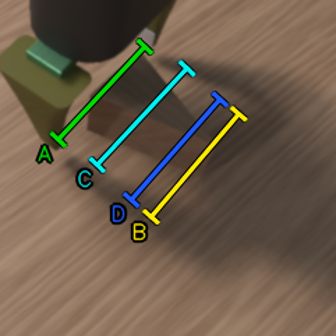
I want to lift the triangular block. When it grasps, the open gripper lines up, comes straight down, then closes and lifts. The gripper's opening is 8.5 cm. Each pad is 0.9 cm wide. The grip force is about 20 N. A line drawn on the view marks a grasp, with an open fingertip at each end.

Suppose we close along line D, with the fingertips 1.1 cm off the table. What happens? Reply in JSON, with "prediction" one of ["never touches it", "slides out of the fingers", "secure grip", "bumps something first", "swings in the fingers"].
{"prediction": "secure grip"}
